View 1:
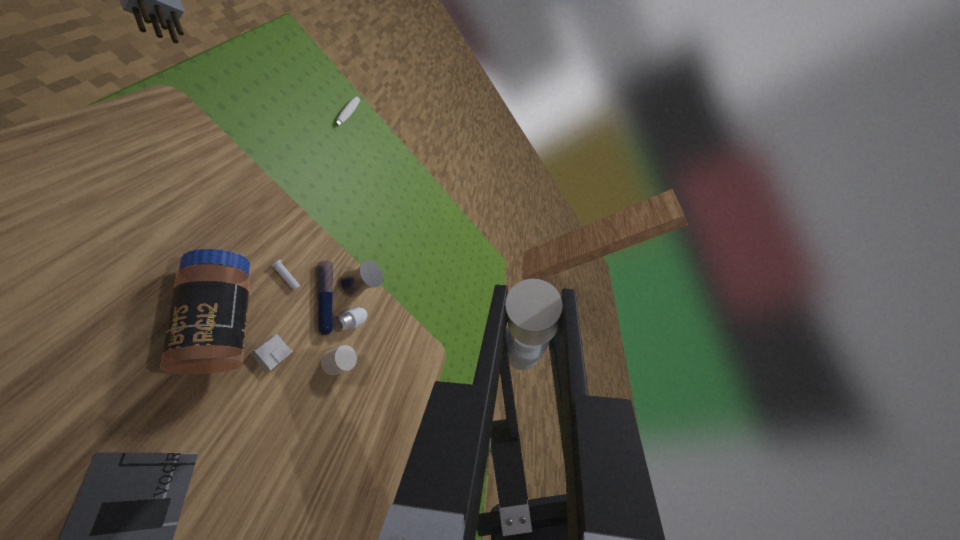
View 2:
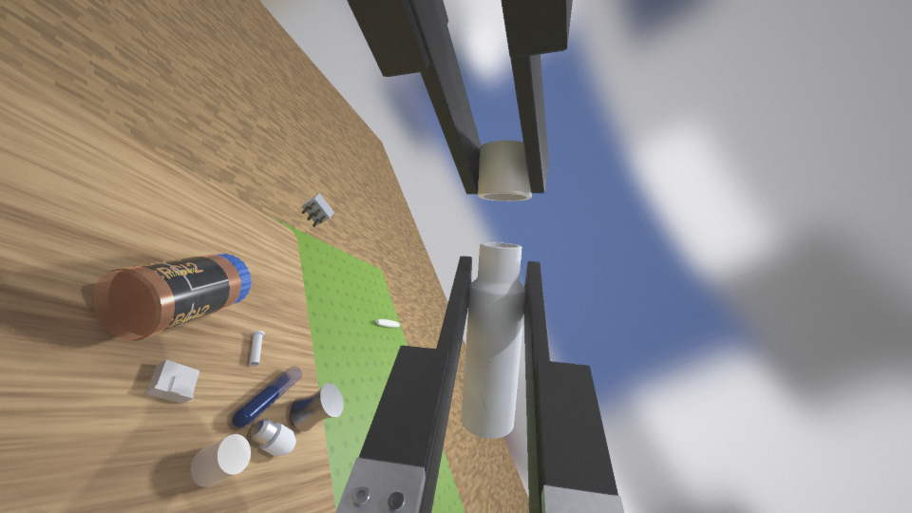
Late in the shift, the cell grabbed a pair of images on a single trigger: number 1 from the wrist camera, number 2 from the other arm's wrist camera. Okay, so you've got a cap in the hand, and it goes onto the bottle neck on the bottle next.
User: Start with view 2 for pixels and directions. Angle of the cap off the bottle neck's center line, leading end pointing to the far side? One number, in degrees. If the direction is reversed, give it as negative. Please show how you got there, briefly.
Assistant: If it were straight, the cap would be seen about 91° from end-on
It's seen about 99° from end-on
Its back end leans 99 - 91 = 8° to the far side, so its leading end points to the near side
So: -8

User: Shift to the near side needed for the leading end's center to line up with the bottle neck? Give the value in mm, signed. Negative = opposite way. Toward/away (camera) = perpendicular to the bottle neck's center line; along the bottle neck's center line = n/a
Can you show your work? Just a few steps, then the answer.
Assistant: Leading end at (504, 197), bottle neck at (500, 244)
Gap along the axis ≈ 22.6 mm
Pushed straight on, it lands at (500, 244)
Its miss has a component of 0.0 px to the far side
Scale that way ≈ 0.25 px/mm
Offset = 0.0 / 0.25 = 0.0 mm
So: 0.0
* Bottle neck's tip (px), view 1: (529, 330)
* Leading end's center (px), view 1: (532, 321)
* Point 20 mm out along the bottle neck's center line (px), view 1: (532, 322)
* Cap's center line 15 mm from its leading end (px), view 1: (533, 310)
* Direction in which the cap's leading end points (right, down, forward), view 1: [0.09, 0.48, 0.87]
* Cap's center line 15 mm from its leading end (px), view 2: (505, 165)
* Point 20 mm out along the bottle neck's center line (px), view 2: (503, 202)
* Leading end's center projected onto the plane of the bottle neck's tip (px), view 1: (529, 330)
